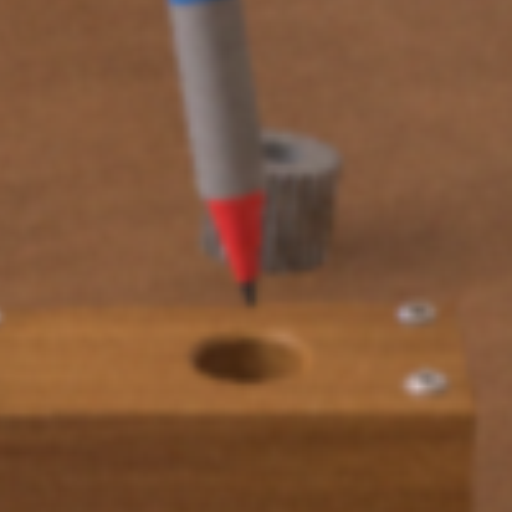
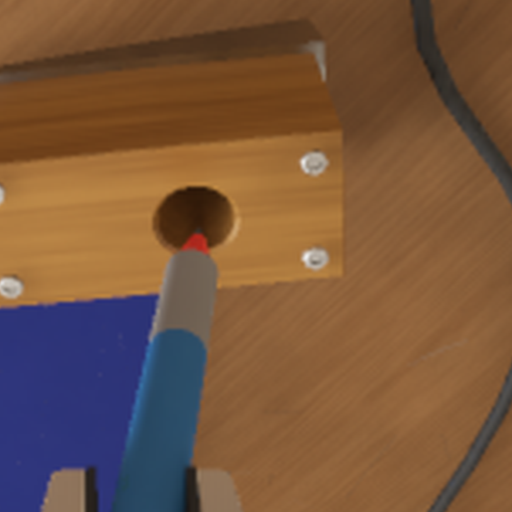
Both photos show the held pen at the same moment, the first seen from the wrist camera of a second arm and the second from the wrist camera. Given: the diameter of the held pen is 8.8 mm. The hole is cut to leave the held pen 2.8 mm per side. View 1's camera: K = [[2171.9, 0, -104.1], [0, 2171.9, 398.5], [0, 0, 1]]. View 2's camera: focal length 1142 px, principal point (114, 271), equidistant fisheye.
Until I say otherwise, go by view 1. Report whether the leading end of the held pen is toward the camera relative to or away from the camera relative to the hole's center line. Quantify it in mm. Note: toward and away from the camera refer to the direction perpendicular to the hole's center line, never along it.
Away, 2.1 mm
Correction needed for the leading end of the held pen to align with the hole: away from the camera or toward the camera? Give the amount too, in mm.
Toward, 2.1 mm
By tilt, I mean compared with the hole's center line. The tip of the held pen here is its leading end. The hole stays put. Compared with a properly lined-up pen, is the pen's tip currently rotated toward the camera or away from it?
The tip is rotated 7° toward the camera.
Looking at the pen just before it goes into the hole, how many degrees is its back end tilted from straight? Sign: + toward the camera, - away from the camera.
-7°
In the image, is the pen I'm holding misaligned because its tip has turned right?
Yes
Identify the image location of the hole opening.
(249, 356)
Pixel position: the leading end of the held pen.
(251, 306)
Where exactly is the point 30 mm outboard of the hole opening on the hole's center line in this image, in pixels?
(247, 138)
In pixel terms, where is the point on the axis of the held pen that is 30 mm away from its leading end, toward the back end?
(217, 81)
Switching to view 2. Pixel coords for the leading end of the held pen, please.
(199, 230)
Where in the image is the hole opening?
(196, 222)
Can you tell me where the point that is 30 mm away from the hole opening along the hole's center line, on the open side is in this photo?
(207, 320)
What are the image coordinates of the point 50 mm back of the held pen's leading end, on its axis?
(170, 388)
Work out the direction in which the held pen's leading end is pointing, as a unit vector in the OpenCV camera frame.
[0.14, -0.48, 0.87]
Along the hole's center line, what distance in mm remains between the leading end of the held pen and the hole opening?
6.1 mm
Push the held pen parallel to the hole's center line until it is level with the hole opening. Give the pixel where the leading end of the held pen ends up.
(197, 212)
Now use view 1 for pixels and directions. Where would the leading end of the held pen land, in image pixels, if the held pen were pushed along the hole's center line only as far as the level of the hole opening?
(252, 349)
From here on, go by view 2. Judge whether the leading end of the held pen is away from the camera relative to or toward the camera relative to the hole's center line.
Toward
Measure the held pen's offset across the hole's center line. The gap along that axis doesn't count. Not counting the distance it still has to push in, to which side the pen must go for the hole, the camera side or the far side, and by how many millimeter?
To the far side, 2.1 mm.
